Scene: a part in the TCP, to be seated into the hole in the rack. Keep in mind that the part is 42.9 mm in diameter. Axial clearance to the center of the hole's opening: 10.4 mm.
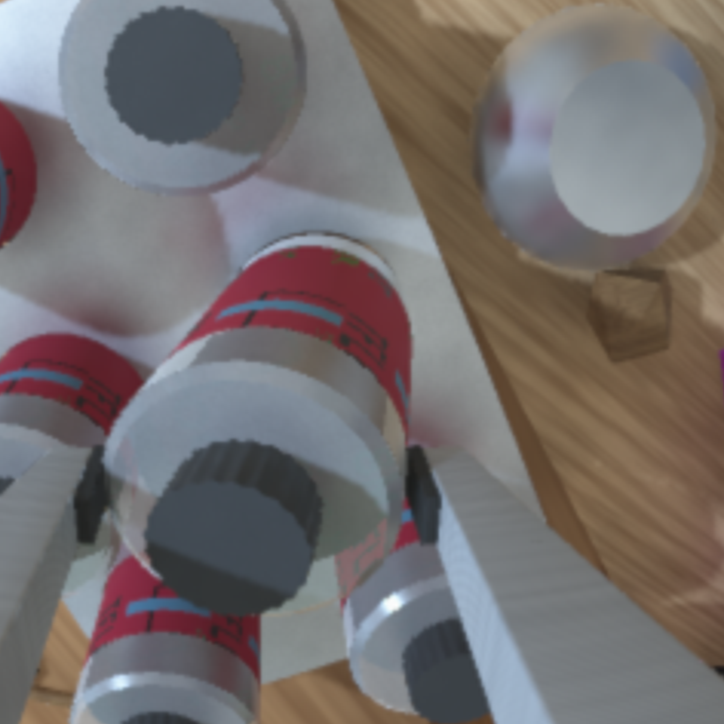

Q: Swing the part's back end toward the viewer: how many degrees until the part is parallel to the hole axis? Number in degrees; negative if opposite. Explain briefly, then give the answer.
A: Leading end at [318, 323]
50 mm back along its center line: [283, 413]
If it were straight, that would be at [338, 417]
The difference has a component of 12.2 px toward the viewer
At about 5.11 px/mm, that's 12.2 / 5.11 = 2.4 mm
Its back end leans asin(2.4 / 50) = 3° that way, so its leading end points away from the viewer
So: -3

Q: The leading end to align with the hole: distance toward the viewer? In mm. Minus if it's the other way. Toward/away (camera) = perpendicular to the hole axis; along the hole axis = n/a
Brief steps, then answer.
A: Leading end at [318, 323], hole at [315, 319]
Gap along the axis ≈ 10.4 mm
Pushed straight in, it lands at [315, 309]
Its miss has a component of 9.2 px toward the viewer
Scale that way ≈ 3.89 px/mm
Offset = 9.2 / 3.89 = 2.4 mm
So: -2.4

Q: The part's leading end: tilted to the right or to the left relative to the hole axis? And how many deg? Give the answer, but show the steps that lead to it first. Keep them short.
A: Leading end at [318, 323]
50 mm back along its center line: [283, 413]
If it were straight, that would be at [338, 417]
The difference has a component of 53.2 px to the left
At about 5.86 px/mm, that's 53.2 / 5.86 = 9.1 mm
Its back end leans asin(9.1 / 50) = 10° that way, so its leading end points to the right
So: 10° right
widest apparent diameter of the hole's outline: 183 px
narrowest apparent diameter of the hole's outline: 168 px
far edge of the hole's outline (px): [332, 399]
